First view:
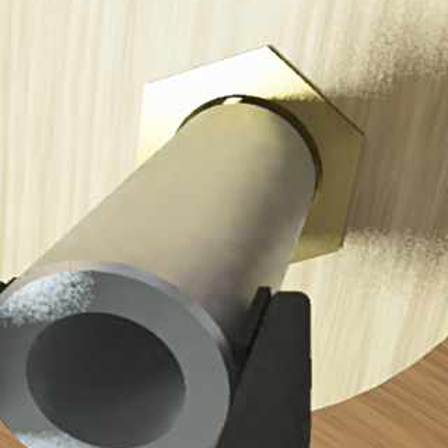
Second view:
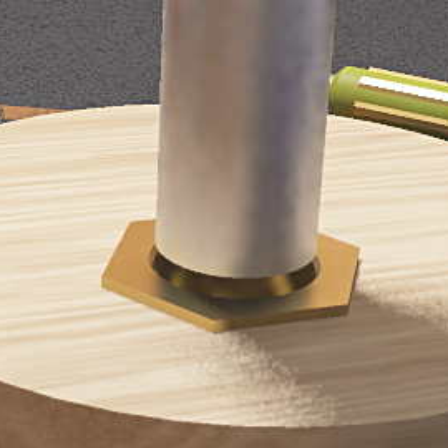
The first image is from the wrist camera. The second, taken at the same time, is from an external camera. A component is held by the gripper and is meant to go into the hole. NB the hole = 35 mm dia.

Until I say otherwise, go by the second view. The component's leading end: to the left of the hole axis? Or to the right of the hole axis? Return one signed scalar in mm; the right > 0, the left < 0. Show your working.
Tip at [236, 243], hole at [235, 261]
Gap along the axis ≈ 4.1 mm
Pushed straight in, it lands at [235, 261]
Its miss has a component of 0.1 px to the right
Scale that way ≈ 4.65 px/mm
Offset = 0.1 / 4.65 = 0.0 mm
Final answer: 0.0

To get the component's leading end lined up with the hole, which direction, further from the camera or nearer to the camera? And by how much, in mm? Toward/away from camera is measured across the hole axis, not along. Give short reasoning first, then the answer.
The second view: tip at [236, 243], hole at [235, 261]
The first view: tip at [242, 176], hole at [245, 171]
Let g be the gap along the axis, d the offset away from the second view's camera, and s the offset to the right in the second view
s ≈ 0.0 mm
In the second view it looks 3.7 mm out along the axis: 0.91 g + 0.41 d = 3.7
In the first view it looks 0.0 mm across the axis (right is positive): -1.0 d + 0.01 s = 0.0
Solving: g = 4.1 mm, d = 0.0 mm
Final answer: 0.0 mm
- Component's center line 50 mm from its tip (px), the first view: [186, 260]
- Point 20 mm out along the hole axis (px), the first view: [227, 198]
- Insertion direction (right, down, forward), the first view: [0.03, -0.40, 0.91]
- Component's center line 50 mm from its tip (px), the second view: [249, 16]
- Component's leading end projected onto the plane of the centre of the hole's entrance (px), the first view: [245, 171]
